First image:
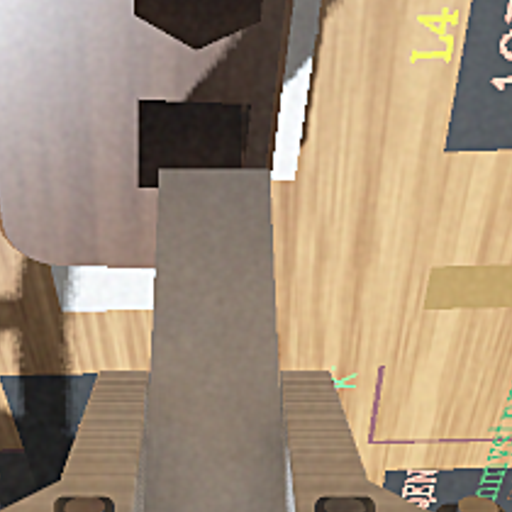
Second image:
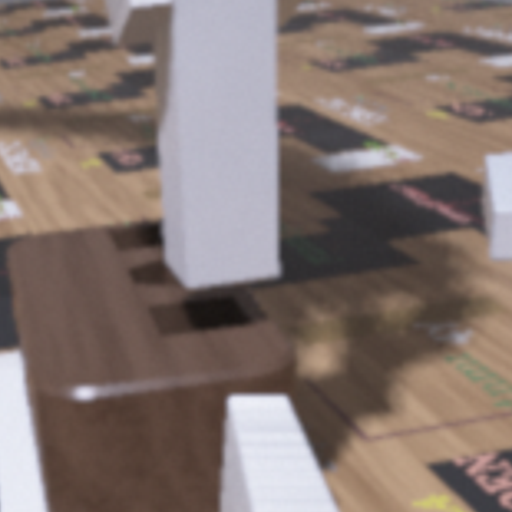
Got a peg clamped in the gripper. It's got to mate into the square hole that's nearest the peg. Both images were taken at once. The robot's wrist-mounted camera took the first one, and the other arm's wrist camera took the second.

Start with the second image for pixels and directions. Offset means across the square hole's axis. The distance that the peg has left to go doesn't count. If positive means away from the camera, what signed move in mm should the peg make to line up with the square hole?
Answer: +4 mm
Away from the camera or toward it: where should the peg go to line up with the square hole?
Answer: Away from it
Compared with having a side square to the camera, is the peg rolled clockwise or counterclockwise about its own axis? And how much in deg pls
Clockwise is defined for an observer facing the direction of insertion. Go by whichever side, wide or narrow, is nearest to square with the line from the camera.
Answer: 15° counterclockwise
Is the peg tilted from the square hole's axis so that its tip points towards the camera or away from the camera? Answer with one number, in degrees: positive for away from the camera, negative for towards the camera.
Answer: 0
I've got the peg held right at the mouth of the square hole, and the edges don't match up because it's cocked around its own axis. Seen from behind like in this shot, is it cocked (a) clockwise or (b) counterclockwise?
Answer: b
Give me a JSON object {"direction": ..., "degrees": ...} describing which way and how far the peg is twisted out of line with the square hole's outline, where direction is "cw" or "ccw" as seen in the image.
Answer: {"direction": "ccw", "degrees": 3}
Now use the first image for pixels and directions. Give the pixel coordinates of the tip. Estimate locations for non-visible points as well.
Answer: [214, 207]
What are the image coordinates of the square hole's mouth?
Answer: [192, 147]
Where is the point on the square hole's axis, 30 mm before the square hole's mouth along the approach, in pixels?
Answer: [190, 267]
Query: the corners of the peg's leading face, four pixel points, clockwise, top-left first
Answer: [164, 169], [264, 169], [260, 242], [168, 242]
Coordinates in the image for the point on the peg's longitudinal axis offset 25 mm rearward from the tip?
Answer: [214, 311]
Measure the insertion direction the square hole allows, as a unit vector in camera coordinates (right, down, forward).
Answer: [0.00, -0.83, 0.56]
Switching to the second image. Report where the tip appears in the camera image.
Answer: [220, 272]
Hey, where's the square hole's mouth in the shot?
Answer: [198, 315]
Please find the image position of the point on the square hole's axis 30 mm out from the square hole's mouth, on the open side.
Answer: [191, 176]
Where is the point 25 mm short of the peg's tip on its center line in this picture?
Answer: [216, 151]
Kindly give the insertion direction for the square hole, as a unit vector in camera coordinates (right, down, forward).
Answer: [0.09, 0.88, 0.47]
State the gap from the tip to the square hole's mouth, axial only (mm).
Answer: 11
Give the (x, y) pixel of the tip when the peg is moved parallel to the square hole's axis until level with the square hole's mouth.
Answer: [222, 319]
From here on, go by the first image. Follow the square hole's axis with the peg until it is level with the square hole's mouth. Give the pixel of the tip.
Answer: [214, 168]
